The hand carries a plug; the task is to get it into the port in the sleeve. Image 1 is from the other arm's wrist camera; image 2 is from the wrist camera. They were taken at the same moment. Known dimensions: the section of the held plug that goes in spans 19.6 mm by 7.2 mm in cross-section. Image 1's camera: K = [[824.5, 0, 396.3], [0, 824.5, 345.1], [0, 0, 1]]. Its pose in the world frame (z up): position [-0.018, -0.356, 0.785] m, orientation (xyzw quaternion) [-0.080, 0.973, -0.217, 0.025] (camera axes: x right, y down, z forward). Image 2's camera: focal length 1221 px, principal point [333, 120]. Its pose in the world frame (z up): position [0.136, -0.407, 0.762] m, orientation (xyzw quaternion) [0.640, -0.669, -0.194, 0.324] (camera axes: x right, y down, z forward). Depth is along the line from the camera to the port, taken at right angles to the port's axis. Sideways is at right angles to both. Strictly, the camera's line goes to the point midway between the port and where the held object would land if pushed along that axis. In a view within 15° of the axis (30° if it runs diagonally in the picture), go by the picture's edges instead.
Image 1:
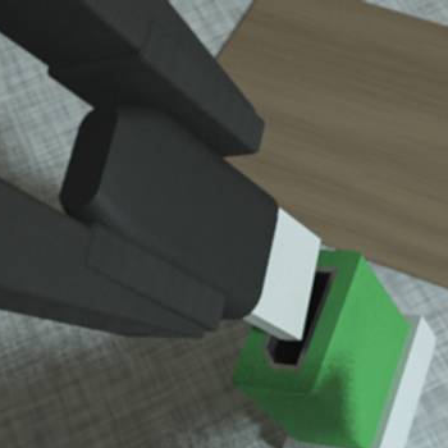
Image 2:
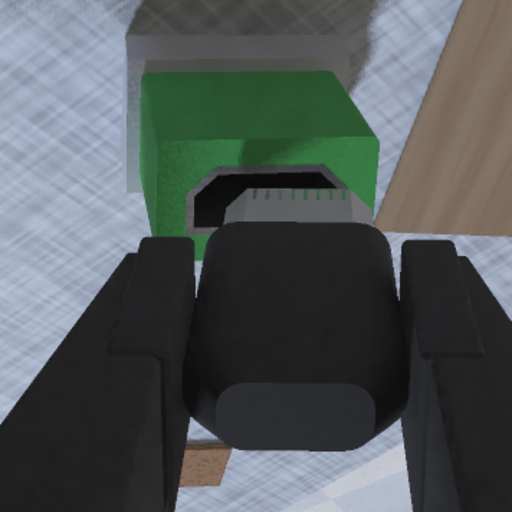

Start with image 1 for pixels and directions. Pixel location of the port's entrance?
[296, 316]
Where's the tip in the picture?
[295, 289]
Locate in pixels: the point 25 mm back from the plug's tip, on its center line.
[209, 234]
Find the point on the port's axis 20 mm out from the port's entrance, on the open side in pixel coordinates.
[243, 255]
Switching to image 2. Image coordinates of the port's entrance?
[268, 199]
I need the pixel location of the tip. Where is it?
[299, 212]
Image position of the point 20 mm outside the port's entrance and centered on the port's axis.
[297, 269]
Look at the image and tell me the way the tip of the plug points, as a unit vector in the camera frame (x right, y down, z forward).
[-0.02, -0.32, 0.95]
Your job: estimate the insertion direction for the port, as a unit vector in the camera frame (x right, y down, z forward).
[-0.22, -0.37, 0.90]
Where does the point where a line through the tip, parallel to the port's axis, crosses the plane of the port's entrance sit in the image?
[293, 200]
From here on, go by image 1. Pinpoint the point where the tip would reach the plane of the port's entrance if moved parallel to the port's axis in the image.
[304, 300]
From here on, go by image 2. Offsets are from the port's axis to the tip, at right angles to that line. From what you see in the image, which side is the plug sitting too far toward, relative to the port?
The right
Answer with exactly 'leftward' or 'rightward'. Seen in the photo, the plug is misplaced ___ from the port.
rightward
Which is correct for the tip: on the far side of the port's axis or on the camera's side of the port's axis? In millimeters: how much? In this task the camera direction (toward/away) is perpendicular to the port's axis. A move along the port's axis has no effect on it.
1.8 mm to the far side
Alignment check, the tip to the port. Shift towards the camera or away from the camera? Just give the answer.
towards
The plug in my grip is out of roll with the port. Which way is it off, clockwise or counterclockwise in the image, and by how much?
Counterclockwise, by 2°.
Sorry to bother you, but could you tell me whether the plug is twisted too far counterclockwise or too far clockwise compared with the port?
Counterclockwise
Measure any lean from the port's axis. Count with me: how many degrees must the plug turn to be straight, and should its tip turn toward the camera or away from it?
8 degrees, toward the camera.
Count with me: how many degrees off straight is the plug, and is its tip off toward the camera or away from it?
8 degrees, away from the camera.
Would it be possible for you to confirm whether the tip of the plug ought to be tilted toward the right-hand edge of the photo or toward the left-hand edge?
It ought to be tilted toward the left-hand edge.
